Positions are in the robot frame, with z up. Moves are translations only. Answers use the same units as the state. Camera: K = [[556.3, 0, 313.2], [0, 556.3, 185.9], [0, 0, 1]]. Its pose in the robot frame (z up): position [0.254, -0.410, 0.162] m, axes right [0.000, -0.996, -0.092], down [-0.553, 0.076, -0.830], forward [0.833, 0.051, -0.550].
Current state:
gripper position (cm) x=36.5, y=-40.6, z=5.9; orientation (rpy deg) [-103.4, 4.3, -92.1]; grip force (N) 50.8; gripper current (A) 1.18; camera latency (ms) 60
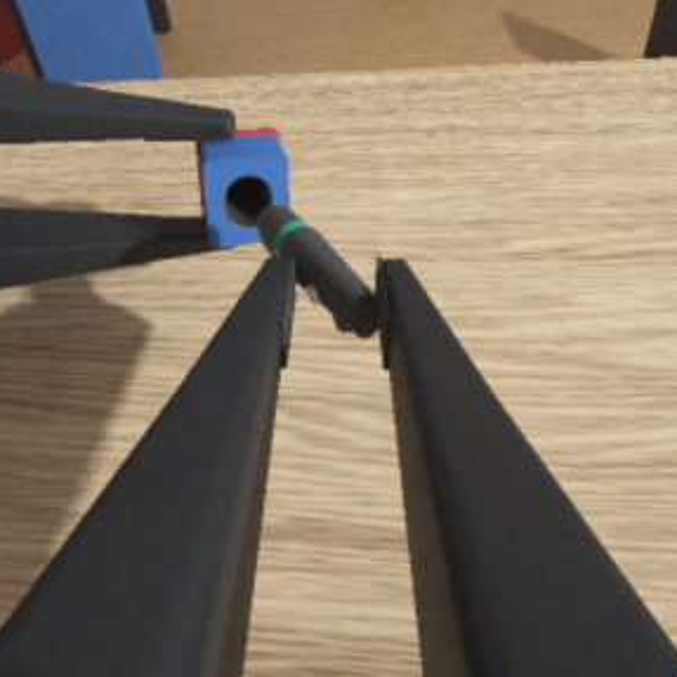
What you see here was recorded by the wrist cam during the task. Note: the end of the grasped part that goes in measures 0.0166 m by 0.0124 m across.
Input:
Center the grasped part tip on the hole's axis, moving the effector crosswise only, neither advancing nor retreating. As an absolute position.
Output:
x=36.4, y=-40.2, z=5.6
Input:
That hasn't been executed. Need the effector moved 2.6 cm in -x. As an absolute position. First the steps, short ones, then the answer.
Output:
Now at x=36.5, y=-40.6, z=5.9
Move by x=-2.6, y=0.0, z=0.0
x: 36.5 - 2.6 = 33.9
y: -40.6 + 0.0 = -40.6
z: 5.9 + 0.0 = 5.9
So: x=33.9, y=-40.6, z=5.9
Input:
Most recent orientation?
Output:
[-103.4, 4.3, -92.1]
